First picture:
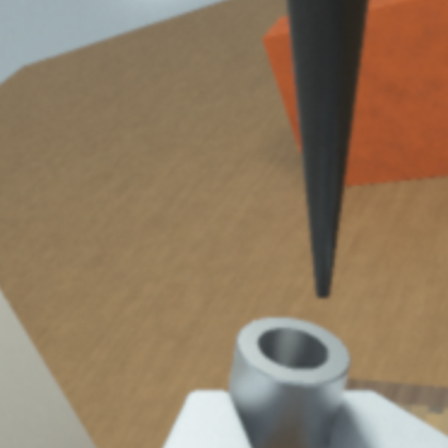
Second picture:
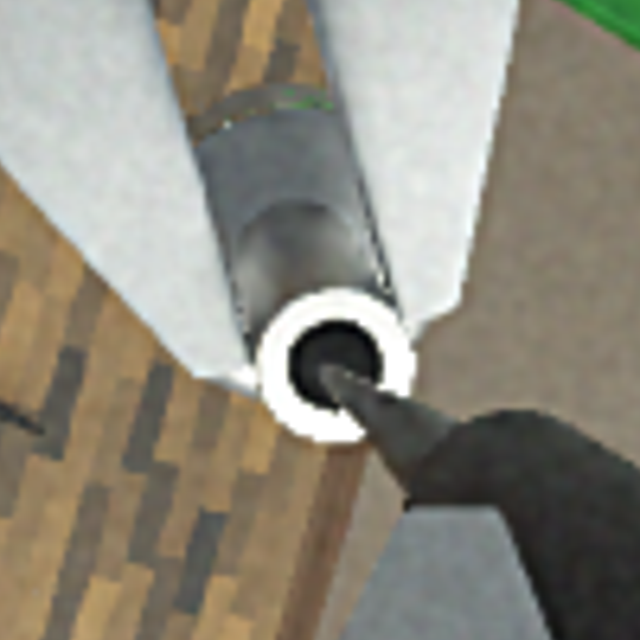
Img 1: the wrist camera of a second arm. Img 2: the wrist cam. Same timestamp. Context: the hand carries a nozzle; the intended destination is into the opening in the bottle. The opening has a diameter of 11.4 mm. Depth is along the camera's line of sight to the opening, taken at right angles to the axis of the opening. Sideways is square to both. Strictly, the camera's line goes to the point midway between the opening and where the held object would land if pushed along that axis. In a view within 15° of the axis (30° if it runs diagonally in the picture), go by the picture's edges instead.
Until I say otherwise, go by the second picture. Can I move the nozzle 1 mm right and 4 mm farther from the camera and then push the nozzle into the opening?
No. Tilt the nozzle's tail end 11° left, pivoting on its tip. Then make that move, and slide it straight in.
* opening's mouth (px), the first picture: (292, 347)
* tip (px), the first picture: (322, 294)
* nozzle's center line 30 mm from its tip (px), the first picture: (325, 103)
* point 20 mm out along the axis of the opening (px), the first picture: (315, 241)
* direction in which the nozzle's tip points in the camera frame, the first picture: [0.18, 0.84, 0.51]
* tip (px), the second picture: (327, 372)
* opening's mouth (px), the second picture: (335, 366)
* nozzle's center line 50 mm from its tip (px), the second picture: (499, 510)
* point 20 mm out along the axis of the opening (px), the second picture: (355, 420)
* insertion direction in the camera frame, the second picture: [0.01, -0.18, 0.98]
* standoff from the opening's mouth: 13 mm
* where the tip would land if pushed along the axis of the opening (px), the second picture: (315, 340)
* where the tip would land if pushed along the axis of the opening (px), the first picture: (307, 361)

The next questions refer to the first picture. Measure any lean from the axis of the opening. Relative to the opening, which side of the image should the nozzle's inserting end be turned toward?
Left

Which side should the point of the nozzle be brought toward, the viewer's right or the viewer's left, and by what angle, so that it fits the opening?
The viewer's left, 9°

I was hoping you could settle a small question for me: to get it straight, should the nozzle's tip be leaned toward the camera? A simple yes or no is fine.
Yes

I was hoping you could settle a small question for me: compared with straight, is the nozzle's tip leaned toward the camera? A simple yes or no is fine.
No
